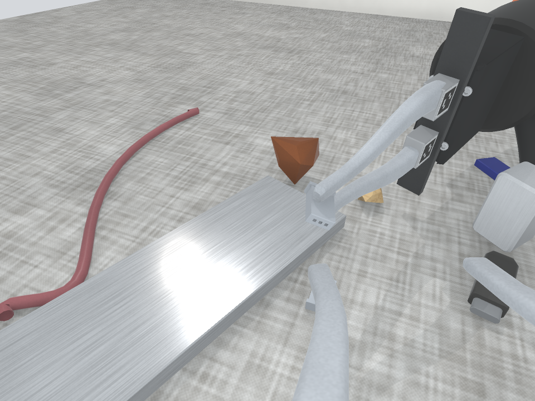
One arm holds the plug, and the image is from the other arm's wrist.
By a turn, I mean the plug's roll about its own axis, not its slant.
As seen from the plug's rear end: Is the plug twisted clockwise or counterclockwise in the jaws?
Counterclockwise
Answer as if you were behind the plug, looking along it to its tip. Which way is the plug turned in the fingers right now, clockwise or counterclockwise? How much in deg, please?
Counterclockwise, 22°
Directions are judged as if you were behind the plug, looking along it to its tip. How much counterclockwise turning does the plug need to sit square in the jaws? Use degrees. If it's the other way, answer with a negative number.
-22
